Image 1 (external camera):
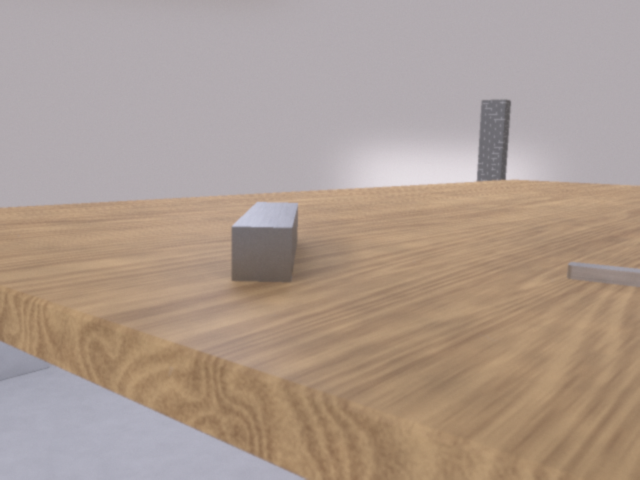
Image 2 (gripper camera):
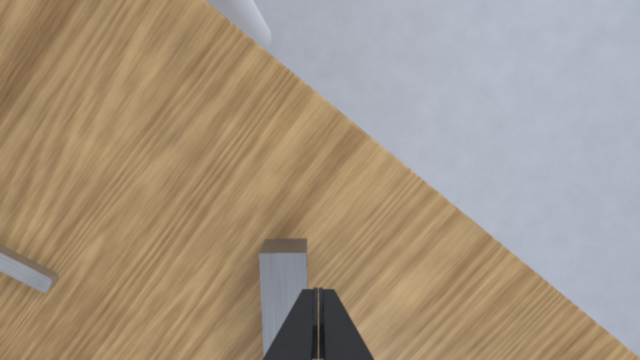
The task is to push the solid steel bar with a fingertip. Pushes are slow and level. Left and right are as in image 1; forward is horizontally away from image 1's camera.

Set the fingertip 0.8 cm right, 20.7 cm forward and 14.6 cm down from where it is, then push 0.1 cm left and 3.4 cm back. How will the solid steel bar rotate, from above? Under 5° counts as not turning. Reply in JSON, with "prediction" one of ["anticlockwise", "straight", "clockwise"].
{"prediction": "straight"}
